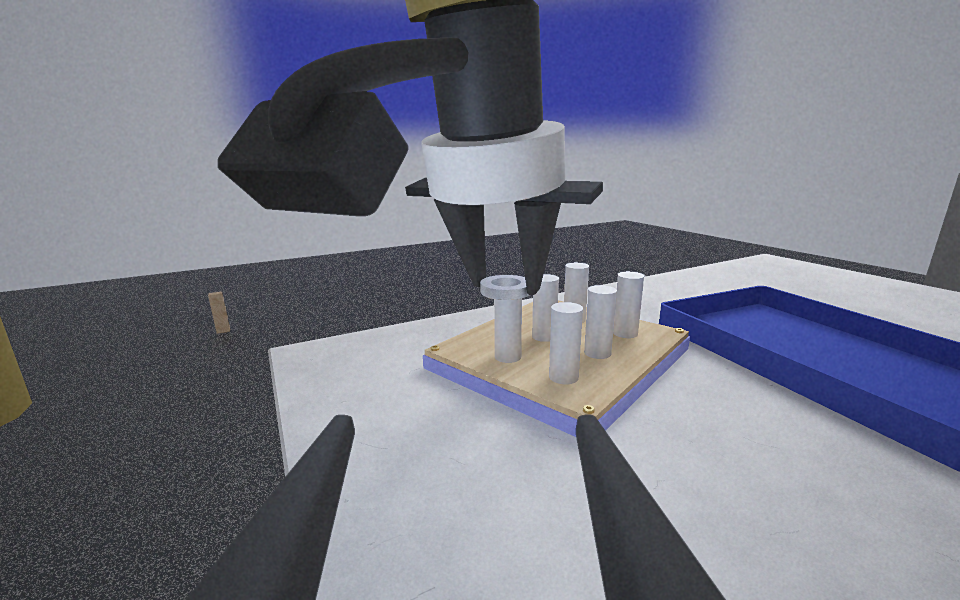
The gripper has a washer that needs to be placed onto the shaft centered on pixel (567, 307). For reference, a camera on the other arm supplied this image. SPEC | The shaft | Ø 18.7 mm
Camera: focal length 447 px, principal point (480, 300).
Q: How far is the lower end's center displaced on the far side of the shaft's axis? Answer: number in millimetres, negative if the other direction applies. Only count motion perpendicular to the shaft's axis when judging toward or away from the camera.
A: 15
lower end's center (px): (506, 292)
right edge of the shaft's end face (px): (582, 307)
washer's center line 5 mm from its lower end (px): (506, 284)
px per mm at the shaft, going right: 1.7
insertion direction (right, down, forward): [0.02, 0.94, 0.33]
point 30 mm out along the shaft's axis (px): (569, 258)
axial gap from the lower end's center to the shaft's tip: 4 mm
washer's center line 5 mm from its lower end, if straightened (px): (506, 284)
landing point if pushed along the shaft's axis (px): (506, 298)
